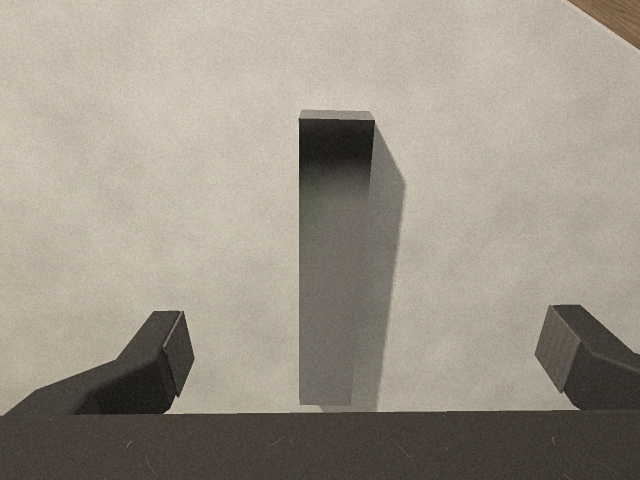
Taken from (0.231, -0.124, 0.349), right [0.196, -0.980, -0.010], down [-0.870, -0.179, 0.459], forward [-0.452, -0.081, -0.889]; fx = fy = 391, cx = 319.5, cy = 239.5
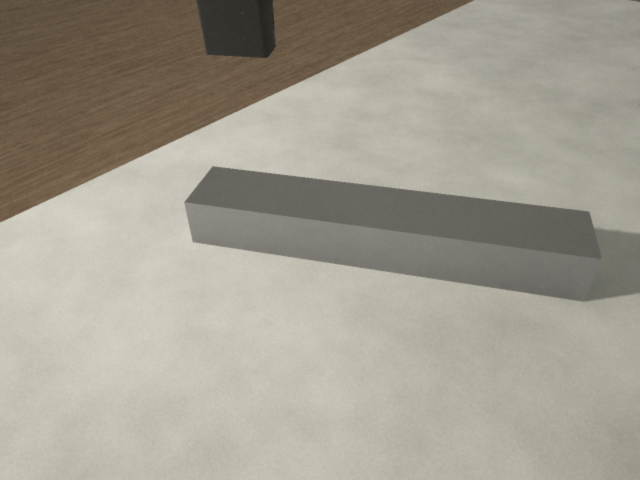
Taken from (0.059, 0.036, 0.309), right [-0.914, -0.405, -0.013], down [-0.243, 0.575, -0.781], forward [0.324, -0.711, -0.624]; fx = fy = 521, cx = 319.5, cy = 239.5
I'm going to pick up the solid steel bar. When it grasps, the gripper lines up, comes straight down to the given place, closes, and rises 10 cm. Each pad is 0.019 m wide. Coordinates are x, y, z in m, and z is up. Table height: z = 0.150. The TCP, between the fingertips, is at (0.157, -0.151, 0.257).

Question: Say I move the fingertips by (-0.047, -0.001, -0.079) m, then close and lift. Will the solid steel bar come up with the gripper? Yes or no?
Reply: No

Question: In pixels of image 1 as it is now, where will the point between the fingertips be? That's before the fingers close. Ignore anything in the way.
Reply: (330, 302)
